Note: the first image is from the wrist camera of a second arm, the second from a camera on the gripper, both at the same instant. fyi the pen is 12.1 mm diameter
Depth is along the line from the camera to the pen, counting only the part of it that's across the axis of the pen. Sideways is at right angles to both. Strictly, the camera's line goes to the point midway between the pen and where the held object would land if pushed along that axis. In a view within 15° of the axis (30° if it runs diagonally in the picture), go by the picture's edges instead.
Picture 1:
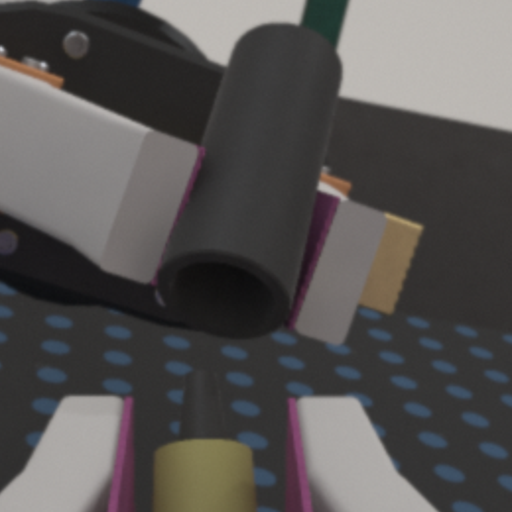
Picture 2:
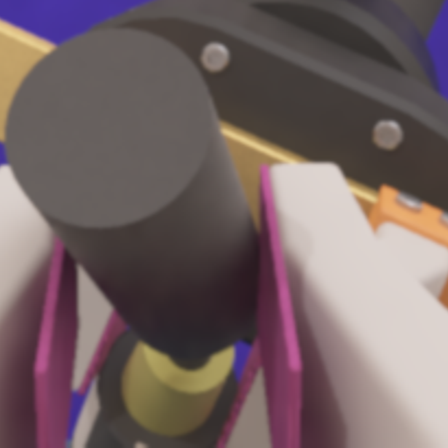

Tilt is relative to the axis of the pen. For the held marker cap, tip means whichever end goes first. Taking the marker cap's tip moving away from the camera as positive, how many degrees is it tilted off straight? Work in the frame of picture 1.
-16°
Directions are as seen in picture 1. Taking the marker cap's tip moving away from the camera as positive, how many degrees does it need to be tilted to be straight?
16°
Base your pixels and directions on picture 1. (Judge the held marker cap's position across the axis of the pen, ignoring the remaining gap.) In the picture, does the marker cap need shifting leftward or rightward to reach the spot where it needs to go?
It needs shifting leftward.
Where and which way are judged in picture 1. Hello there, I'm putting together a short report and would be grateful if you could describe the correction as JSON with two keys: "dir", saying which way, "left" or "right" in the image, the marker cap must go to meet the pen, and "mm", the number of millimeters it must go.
{"dir": "left", "mm": 3}
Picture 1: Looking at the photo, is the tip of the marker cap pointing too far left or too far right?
It's pointing too far left.
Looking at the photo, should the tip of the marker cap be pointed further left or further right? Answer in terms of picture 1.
It should be pointed further right.
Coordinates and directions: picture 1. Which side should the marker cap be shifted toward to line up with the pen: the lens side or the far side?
the lens side
